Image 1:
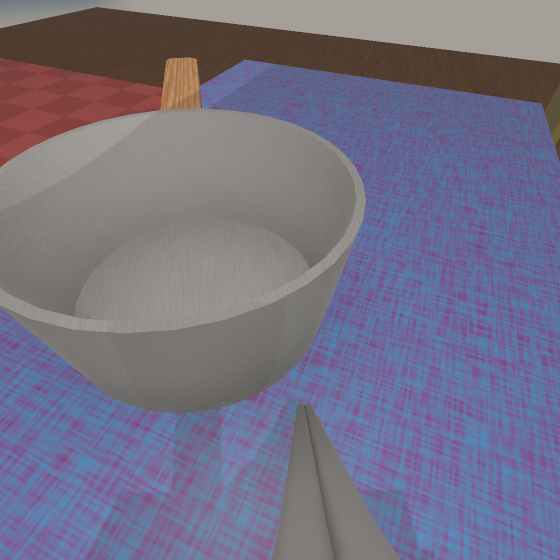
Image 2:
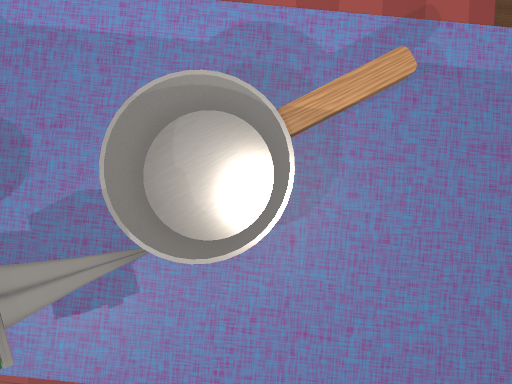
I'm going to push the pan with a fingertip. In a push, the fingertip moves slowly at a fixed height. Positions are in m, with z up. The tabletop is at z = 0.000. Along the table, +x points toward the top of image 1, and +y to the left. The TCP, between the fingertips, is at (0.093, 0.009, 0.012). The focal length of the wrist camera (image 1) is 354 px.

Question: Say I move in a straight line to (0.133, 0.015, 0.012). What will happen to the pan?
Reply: It slides, and turns counterclockwise by about 10° (seen from above).

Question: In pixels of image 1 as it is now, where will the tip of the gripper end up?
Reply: (286, 324)

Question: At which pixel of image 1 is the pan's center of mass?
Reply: (193, 249)

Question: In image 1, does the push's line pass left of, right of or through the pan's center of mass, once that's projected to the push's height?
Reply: Right of it

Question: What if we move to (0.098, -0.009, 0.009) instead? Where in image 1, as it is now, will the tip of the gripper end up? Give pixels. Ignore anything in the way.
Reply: (349, 403)

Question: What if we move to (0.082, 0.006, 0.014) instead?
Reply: (314, 440)

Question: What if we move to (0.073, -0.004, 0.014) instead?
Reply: (347, 469)

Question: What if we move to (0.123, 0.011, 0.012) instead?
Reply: (294, 342)
